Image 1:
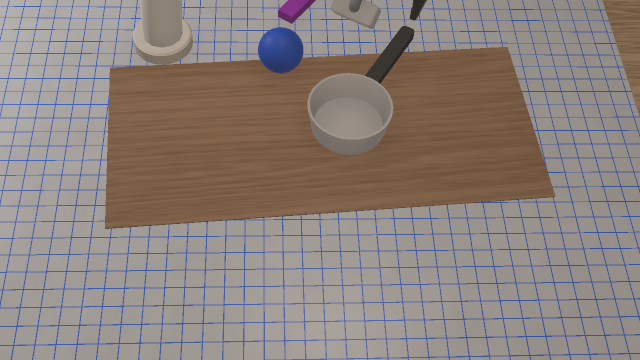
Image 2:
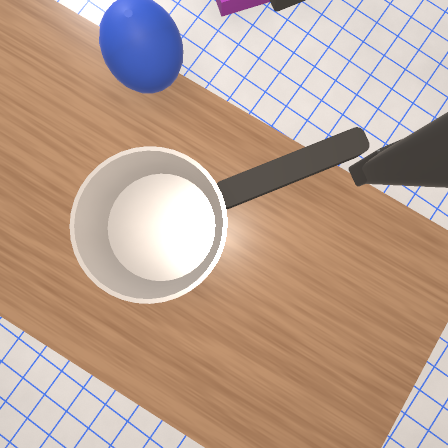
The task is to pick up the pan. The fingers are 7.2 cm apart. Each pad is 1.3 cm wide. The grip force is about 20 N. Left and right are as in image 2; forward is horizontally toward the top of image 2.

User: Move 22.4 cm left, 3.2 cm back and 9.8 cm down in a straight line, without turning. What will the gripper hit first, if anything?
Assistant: Nothing
